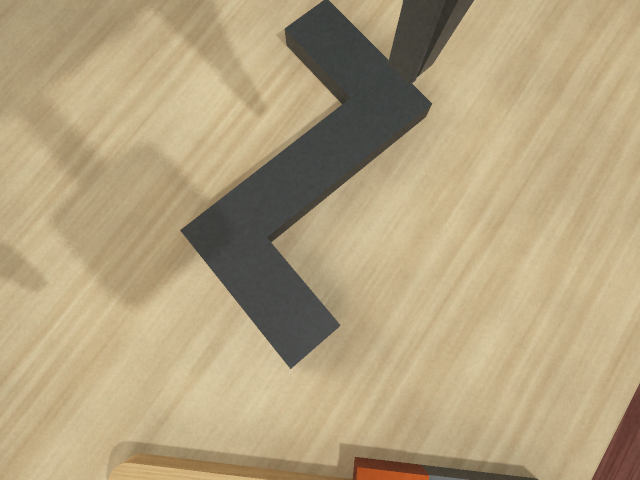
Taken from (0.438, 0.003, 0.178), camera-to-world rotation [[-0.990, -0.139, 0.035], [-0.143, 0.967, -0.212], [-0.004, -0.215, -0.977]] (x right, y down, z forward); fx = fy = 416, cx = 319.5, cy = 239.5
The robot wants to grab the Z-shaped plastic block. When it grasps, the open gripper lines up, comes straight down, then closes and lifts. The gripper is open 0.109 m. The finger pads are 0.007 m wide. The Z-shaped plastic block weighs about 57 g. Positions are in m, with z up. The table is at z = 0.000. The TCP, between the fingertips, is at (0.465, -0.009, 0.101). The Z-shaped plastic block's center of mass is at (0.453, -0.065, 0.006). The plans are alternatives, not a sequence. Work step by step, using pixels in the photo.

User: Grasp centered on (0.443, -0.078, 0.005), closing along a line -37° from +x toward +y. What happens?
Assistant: Open fingertips: (253, 70) and (426, 231)
Their height above the table: 0.005 m
Way in: clear.
The fingers overlap it by 0.007 m from their tips.
Width at the pads: 0.025 m
Once gripped, the pads press on it head-on.
Weight: about 57 g
Center of mass: (310, 170), 0.016 m horizontally from the middle of where it's gripped
The pads can hold that.
Answer: It's held firmly, and lifts cleanly.

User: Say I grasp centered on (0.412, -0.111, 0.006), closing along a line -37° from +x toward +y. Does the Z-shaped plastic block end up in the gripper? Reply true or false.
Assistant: Open fingertips: (329, 16) and (505, 169)
Their height above the table: 0.006 m
Way in: a finger hits the Z-shaped plastic block at (323, 10).
Answer: false

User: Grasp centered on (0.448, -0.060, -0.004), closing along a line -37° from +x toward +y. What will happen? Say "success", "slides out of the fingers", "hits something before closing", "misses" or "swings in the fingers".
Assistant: Open fingertips: (239, 112) and (406, 274)
Their height above the table: -0.004 m
Way in: a finger hits the table at (242, 104).
Answer: hits something before closing
